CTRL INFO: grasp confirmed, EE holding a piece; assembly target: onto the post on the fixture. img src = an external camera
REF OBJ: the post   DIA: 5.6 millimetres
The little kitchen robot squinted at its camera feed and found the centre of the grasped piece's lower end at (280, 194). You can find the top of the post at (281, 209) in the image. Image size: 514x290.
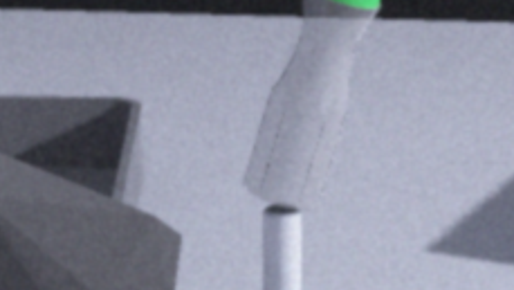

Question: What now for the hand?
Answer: Tilt the piece's back end 16.1 degrees left, pivoting on its bottom. Move the piece 1.7 mm to the near side. Then push it straight on.
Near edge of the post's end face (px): (281, 215)
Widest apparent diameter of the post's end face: 38 px
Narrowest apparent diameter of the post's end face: 12 px
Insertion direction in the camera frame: [0.02, 0.97, 0.22]
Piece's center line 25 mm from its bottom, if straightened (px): (281, 28)
